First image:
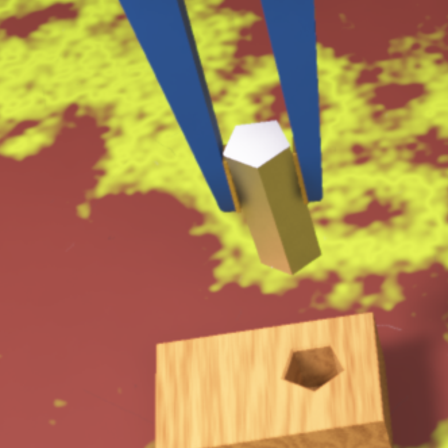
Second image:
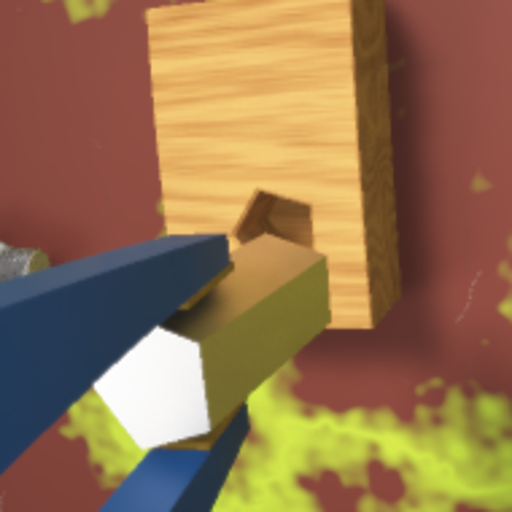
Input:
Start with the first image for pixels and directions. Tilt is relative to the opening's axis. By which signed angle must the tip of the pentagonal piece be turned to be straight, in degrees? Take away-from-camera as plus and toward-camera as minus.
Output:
-2°
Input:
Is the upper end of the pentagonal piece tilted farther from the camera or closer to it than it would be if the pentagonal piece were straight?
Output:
closer
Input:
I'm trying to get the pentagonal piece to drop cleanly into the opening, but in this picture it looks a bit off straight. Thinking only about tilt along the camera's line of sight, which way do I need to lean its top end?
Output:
Away from the camera
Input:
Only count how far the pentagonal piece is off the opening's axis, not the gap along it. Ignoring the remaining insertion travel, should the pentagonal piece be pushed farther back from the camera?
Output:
No.
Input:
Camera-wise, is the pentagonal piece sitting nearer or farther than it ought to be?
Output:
farther
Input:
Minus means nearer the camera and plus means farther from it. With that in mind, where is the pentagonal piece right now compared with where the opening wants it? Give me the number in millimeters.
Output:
+16.7 mm
